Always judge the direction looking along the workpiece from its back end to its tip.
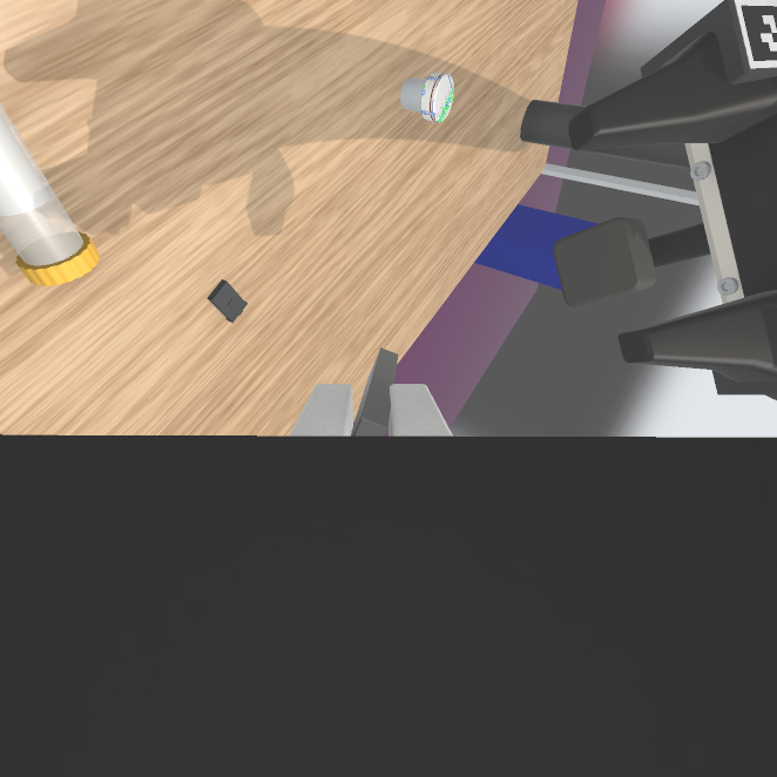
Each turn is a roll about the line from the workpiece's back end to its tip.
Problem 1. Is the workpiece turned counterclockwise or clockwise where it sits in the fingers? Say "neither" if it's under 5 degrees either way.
clockwise
